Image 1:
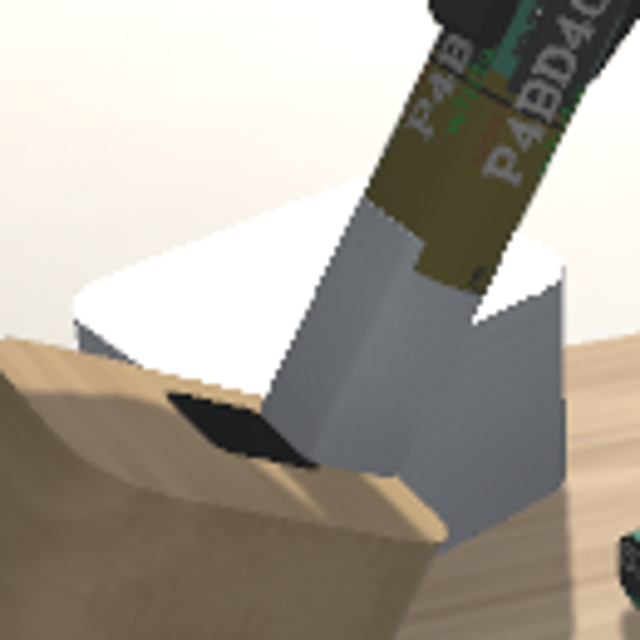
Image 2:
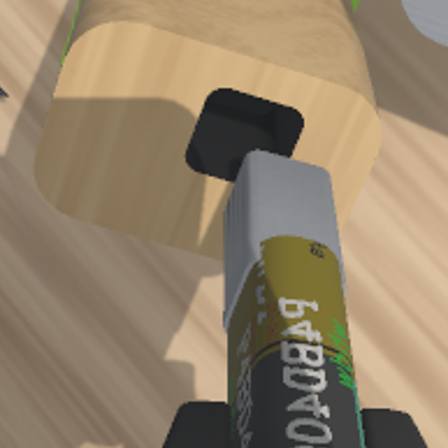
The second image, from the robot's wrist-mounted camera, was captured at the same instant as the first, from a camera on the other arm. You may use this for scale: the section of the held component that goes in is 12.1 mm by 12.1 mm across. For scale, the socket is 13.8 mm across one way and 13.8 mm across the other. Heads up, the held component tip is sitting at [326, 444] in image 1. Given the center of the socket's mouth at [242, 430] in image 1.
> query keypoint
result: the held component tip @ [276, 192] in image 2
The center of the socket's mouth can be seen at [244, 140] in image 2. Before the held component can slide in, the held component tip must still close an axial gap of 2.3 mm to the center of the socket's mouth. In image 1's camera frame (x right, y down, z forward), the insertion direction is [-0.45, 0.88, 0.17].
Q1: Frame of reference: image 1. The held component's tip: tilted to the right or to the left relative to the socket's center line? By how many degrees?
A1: 0°

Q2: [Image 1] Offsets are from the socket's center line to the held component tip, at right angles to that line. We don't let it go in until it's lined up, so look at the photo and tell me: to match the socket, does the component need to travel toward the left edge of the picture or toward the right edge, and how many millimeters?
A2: Toward the left edge, 8.2 mm

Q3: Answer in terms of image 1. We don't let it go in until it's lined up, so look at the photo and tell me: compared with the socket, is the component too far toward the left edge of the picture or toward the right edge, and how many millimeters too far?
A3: Toward the right edge, 8.2 mm
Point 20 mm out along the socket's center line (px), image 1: [325, 255]
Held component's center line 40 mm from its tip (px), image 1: [498, 90]
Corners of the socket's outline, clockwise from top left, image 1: [155, 386], [266, 412], [329, 473], [216, 450]
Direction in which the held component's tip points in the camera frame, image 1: [-0.45, 0.88, 0.17]
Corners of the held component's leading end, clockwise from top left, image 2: [250, 147], [331, 169], [302, 236], [223, 215]
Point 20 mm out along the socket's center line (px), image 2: [245, 225]
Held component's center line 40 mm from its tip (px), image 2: [290, 403]
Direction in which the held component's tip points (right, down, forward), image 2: [0.03, -0.46, 0.89]
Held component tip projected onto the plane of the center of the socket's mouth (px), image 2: [276, 183]
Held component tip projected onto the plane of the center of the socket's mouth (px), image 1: [317, 464]

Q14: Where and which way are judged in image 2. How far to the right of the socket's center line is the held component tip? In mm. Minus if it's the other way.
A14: 4.1

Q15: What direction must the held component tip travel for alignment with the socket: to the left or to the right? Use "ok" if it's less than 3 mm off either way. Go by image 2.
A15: Left
